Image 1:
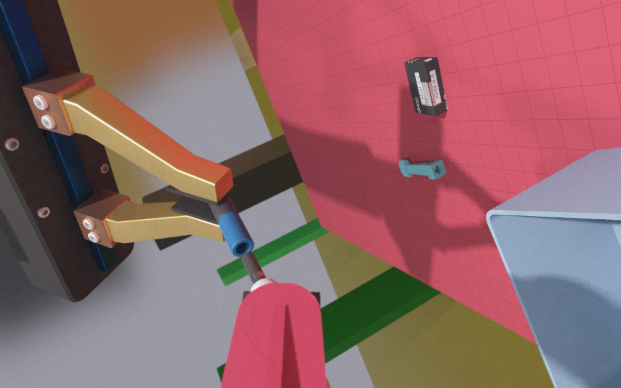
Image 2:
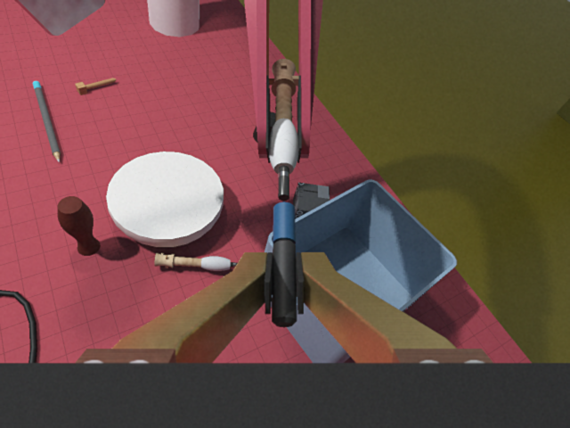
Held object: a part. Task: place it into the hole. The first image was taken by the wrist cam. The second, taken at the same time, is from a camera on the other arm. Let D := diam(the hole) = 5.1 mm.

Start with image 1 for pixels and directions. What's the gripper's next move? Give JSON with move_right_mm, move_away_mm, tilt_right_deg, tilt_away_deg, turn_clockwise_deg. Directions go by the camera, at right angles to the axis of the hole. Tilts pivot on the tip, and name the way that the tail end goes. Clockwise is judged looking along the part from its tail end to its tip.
{"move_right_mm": 0.0, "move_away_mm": 0.2, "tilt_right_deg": 0, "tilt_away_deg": 0, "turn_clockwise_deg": 0}

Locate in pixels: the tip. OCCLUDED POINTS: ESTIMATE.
[247, 257]

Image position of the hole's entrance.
[243, 248]

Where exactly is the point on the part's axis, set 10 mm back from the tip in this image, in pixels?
[258, 277]

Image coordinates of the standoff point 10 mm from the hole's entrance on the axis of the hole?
[253, 268]

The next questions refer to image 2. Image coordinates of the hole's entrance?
[284, 207]

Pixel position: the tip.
[283, 197]

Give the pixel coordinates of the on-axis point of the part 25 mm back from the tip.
[283, 149]

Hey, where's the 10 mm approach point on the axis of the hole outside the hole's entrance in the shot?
[284, 186]

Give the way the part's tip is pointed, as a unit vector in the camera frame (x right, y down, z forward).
[0.00, 0.84, -0.54]

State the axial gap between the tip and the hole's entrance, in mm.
4.6

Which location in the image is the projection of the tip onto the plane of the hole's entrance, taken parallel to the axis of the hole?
[283, 207]

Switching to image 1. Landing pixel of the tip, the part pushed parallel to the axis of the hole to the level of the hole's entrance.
[243, 248]
